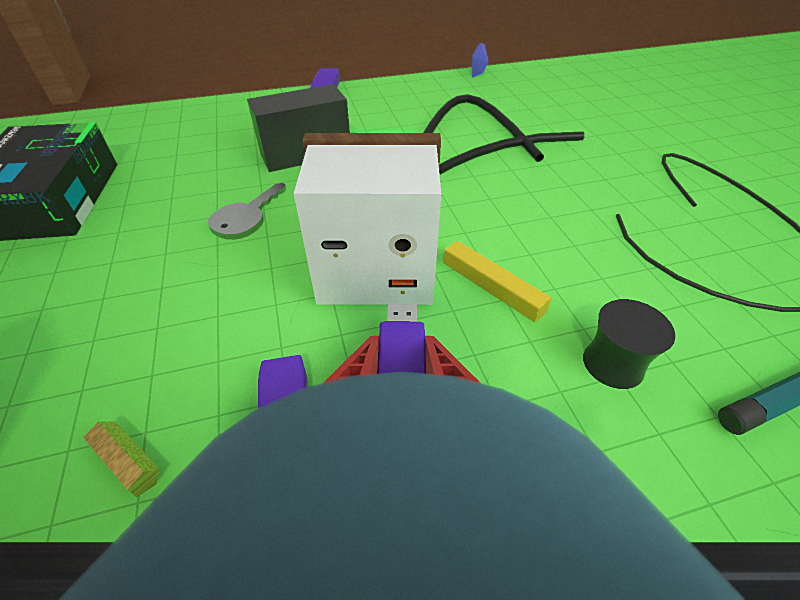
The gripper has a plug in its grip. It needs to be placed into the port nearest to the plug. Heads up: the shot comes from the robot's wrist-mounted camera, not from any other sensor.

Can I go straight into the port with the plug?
Yes. It's lined up and straight, so guide it straight in.
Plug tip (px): (402, 306)
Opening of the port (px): (402, 283)
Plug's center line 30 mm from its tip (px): (401, 366)
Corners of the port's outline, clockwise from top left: (388, 279), (417, 279), (416, 287), (388, 287)
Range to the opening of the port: 19.8 cm
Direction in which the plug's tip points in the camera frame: [0.01, -0.73, 0.68]
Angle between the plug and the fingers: 39.3 degrees
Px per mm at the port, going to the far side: 1.6
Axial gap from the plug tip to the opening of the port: 13.6 mm
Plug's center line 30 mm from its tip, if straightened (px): (402, 366)
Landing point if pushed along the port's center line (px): (402, 283)
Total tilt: 0.3 degrees
